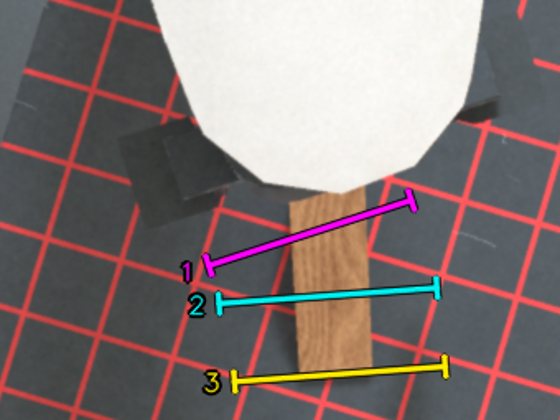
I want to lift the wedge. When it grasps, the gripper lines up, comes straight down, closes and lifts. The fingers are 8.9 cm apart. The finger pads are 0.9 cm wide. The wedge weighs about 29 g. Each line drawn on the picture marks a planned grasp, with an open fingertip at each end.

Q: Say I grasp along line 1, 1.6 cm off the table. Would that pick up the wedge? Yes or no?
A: Yes
